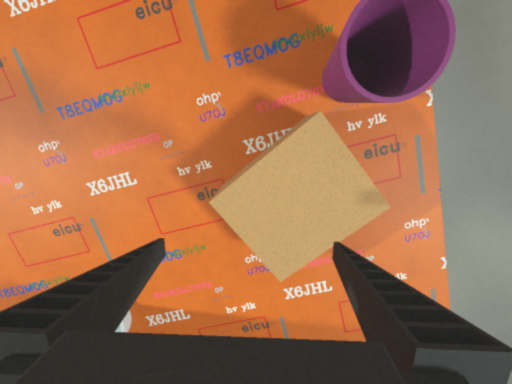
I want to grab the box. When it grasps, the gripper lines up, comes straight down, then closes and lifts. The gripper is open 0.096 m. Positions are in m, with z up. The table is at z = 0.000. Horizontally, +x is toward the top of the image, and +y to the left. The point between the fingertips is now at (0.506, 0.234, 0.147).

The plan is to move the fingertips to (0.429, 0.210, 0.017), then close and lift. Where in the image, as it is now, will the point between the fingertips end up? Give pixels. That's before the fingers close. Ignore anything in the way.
(277, 255)

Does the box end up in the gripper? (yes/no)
no

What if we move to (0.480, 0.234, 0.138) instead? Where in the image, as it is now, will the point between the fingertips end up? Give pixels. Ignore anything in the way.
(249, 279)

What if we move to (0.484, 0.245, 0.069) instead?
(243, 229)
